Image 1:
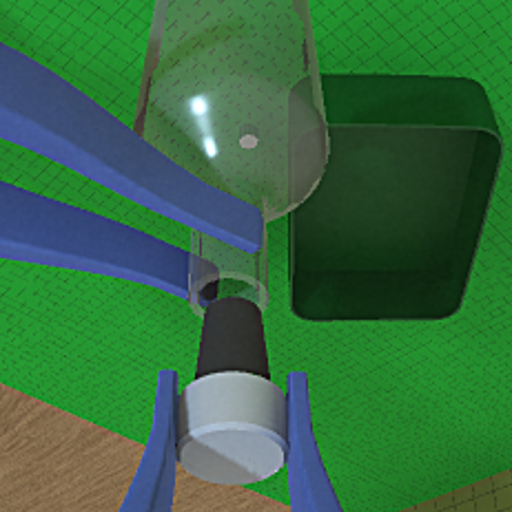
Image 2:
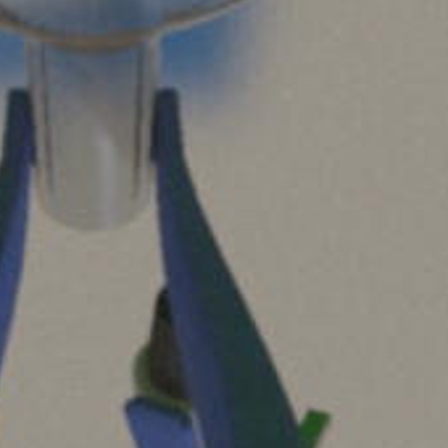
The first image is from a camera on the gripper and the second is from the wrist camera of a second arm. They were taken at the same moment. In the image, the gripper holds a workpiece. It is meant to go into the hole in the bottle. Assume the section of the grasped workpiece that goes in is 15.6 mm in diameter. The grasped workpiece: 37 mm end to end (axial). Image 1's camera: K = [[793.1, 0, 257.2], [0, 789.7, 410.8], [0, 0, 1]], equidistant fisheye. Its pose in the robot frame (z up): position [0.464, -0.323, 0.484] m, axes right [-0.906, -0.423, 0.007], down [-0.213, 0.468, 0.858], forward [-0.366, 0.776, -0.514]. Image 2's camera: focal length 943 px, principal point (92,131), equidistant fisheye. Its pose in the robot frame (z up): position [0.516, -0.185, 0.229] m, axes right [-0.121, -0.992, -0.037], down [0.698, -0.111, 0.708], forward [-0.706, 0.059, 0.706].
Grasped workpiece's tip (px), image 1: (232,316)
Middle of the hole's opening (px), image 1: (228,299)
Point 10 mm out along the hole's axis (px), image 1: (228,329)
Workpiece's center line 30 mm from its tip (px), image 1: (232,429)
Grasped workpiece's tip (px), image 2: (187,302)
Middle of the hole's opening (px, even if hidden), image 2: (93,188)
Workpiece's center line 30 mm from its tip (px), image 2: (182,384)
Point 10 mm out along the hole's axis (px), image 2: (93,223)
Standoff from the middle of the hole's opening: 23 mm
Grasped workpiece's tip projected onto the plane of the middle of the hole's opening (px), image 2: (197,226)
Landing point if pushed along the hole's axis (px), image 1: (233,243)

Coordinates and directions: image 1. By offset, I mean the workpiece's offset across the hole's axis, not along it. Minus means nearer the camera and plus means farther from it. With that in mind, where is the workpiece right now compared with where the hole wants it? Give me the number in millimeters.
-20 mm

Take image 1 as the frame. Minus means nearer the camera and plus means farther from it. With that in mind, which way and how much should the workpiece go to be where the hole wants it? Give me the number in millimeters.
+20 mm

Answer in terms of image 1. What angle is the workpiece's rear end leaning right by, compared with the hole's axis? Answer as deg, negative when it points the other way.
0
